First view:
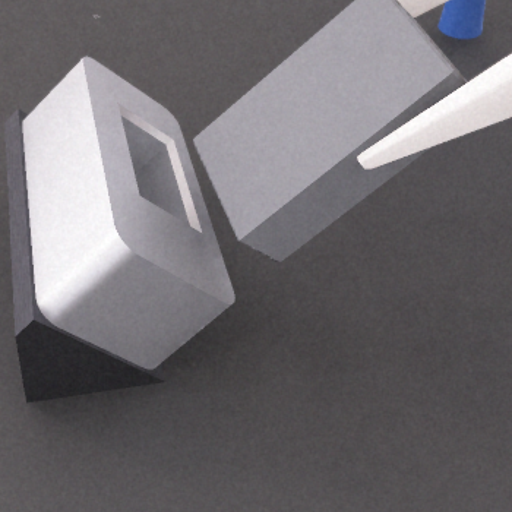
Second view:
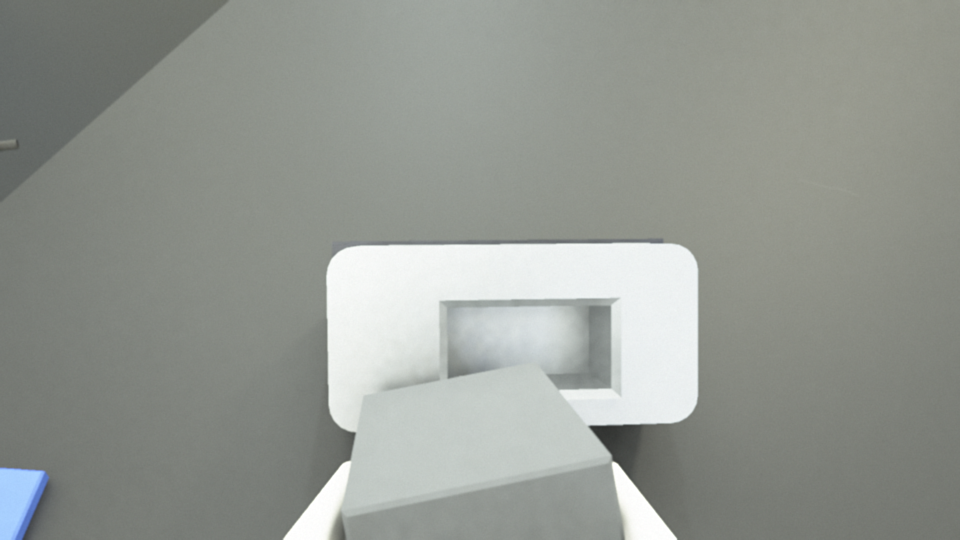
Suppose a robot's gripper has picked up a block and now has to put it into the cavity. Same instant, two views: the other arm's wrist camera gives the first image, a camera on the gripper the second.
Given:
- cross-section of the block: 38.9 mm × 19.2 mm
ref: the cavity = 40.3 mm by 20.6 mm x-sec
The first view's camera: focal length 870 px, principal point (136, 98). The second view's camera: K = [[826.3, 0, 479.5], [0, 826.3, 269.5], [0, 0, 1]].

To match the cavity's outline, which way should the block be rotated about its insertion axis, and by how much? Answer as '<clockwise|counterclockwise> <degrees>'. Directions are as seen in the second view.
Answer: clockwise 10

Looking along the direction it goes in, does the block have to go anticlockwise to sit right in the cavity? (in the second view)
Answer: No

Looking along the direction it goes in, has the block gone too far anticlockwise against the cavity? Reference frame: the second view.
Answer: Yes

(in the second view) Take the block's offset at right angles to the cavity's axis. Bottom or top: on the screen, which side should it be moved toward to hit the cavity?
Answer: top

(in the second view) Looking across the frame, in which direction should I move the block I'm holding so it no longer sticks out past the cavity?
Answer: To the right.

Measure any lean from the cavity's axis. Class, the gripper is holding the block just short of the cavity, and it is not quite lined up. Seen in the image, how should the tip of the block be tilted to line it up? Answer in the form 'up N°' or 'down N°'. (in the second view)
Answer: down 3°

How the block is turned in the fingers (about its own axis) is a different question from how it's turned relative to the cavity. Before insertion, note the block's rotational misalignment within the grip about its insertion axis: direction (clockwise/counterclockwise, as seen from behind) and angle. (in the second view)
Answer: Counterclockwise, 10°

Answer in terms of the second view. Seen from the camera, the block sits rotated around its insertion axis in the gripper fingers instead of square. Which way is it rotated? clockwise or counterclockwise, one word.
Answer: counterclockwise
